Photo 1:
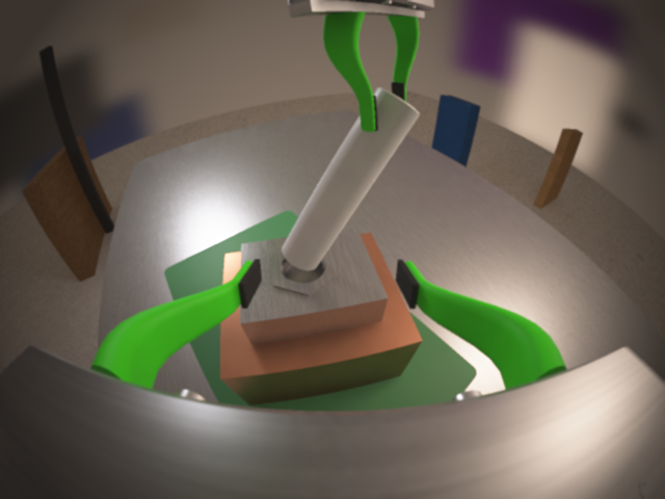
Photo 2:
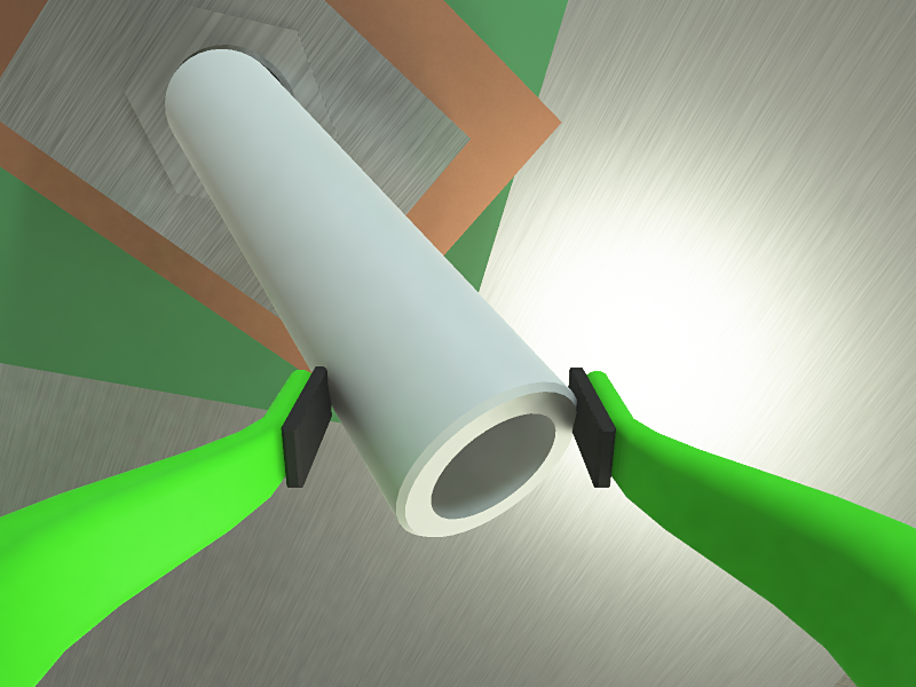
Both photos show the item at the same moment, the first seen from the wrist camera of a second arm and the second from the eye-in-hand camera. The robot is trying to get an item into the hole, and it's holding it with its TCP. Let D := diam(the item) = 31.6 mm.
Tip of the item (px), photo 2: [226, 108]
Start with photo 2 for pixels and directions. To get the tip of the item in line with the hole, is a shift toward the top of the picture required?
No
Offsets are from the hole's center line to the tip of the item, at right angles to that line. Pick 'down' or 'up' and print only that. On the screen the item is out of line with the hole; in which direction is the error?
up
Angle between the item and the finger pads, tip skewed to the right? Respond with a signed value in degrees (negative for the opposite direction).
-30.4
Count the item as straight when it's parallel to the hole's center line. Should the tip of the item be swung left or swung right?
It should be swung right.
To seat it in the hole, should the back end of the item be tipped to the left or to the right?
left
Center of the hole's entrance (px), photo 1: [303, 266]
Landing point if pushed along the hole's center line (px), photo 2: [233, 106]
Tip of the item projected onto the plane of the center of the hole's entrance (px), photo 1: [301, 264]
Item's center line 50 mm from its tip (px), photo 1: [331, 206]
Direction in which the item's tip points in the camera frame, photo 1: [-0.50, 0.72, 0.48]
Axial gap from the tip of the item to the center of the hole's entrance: 1.00 cm
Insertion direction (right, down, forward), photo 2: [-0.12, -0.40, 0.91]
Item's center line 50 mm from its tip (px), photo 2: [288, 192]
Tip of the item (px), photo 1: [300, 256]
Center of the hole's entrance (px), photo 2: [234, 115]
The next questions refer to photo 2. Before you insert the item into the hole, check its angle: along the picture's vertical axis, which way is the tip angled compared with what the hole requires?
Up
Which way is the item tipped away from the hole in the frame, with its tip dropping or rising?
rising
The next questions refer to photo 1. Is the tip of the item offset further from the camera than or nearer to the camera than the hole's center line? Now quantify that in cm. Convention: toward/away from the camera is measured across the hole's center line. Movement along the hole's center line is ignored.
Further, 0.17 cm
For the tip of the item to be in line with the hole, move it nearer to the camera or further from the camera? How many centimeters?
Nearer, 0.17 cm
